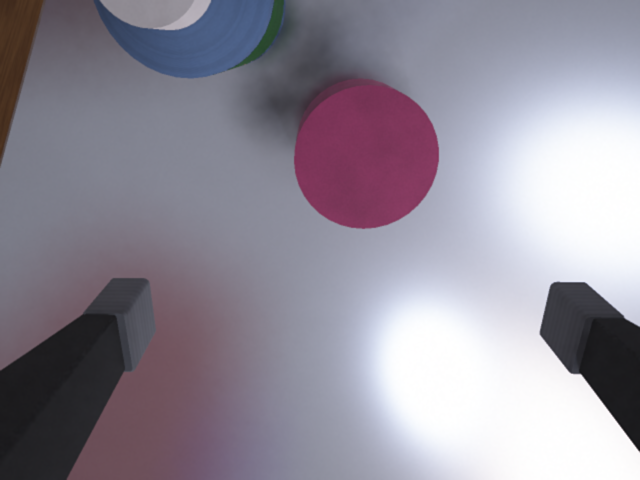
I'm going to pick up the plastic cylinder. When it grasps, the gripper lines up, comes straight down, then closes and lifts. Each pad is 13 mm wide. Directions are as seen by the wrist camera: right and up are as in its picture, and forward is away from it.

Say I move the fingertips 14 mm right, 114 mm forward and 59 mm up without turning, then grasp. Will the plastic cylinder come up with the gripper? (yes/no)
yes

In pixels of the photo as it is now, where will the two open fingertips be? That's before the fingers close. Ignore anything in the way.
(266, 150) and (462, 153)

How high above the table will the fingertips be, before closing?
25 mm

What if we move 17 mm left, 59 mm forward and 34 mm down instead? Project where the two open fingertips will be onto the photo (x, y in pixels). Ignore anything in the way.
(163, 377) and (422, 378)

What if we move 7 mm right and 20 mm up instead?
(182, 221) and (571, 225)
